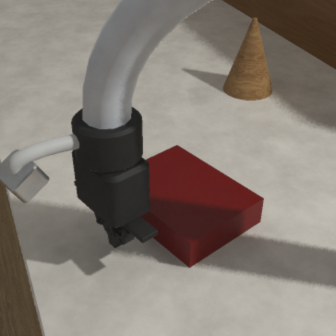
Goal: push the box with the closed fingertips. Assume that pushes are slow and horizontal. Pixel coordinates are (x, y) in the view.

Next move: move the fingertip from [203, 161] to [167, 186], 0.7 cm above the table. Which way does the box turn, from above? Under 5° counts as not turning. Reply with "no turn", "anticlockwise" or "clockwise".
anticlockwise
